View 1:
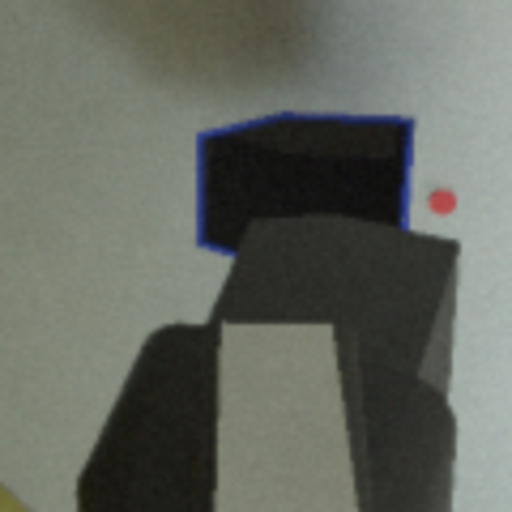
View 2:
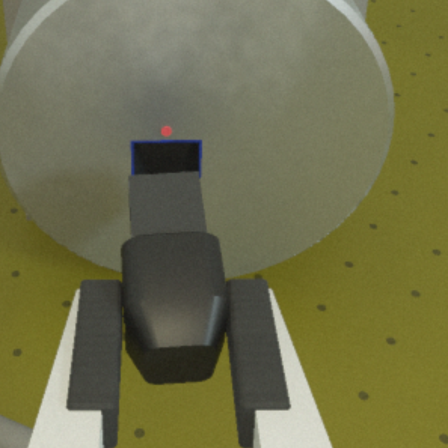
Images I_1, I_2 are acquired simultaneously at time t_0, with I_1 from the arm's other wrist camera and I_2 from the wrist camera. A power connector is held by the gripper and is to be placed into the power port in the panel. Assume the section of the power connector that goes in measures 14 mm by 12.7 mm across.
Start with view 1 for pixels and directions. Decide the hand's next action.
Tilt the power connector's rear end 14.5 degrees to the right and 3.0 degrees toward the viewer, pivoting on its tip. Move the power connector 3.5 mm to the left and 0.9 mm away from the viewer. Then push it straight in.
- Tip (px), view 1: (353, 290)
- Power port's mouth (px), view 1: (303, 194)
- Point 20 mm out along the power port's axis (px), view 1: (298, 386)
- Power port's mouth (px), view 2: (166, 171)
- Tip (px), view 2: (162, 195)
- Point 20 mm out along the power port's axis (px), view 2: (169, 241)
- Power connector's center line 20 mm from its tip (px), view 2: (172, 295)
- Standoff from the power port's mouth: 11.5 mm
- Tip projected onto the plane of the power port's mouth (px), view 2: (161, 157)
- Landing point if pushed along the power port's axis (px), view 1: (352, 185)
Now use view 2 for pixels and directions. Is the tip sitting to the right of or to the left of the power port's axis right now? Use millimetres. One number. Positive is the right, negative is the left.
-0.9
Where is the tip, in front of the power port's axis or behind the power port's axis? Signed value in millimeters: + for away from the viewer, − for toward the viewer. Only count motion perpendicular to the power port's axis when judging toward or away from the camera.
-3.5
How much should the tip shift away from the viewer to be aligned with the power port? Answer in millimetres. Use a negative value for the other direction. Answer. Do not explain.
3.5
